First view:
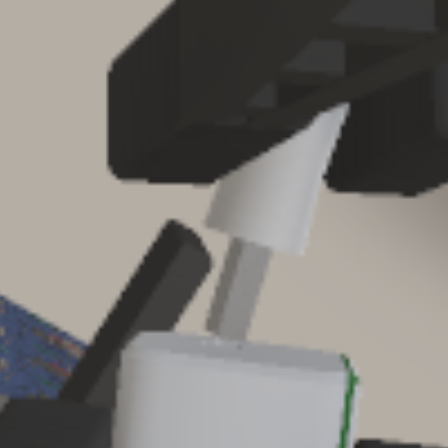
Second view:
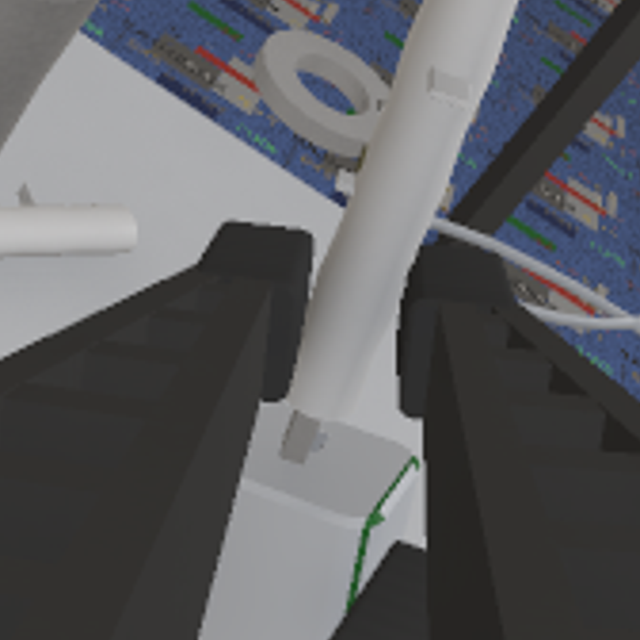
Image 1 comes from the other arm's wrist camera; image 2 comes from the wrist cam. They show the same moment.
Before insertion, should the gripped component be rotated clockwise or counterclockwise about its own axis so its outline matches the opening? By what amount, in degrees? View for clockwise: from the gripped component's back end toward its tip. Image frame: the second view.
Unclear from this view: probably between 36.0° clockwise and 13.0° counterclockwise. A closer look or another angle would help.
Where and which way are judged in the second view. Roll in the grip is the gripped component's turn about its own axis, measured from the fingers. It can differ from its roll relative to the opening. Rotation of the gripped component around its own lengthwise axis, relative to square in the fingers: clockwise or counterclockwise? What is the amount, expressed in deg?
Unclear from this view: probably between 10.0° clockwise and 39.0° counterclockwise. A closer look or another angle would help.
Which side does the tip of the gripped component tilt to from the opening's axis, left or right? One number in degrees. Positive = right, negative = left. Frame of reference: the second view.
-9.9
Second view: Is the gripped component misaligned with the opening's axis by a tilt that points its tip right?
No
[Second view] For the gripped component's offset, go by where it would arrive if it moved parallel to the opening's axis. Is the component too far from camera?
No
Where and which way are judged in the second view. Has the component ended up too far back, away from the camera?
No
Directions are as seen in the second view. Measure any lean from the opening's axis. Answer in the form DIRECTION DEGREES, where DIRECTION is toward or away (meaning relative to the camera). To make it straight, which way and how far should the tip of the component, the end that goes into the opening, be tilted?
toward 1.7
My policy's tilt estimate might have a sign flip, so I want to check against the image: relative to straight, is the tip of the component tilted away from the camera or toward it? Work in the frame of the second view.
The tip is tilted away from the camera.
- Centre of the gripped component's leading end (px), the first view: (223, 336)
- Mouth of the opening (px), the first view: (222, 344)
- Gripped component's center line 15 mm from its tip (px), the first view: (275, 165)
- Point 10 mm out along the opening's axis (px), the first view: (236, 230)
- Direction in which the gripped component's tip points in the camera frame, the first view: [-0.29, 0.96, 0.04]
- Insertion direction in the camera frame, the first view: [-0.12, 0.99, 0.07]
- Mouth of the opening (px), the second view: (310, 439)
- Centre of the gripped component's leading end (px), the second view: (292, 452)
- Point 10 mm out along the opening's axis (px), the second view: (324, 360)
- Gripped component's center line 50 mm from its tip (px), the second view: (464, 18)
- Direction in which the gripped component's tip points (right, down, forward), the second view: [-0.33, 0.88, 0.33]
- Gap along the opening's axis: 1.3 mm
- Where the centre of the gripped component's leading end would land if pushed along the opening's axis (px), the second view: (291, 462)
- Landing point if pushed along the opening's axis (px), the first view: (221, 351)
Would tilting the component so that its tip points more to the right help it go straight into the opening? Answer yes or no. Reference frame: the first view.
yes
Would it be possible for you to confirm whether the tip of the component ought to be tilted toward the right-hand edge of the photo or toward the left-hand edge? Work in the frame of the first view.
It ought to be tilted toward the right-hand edge.
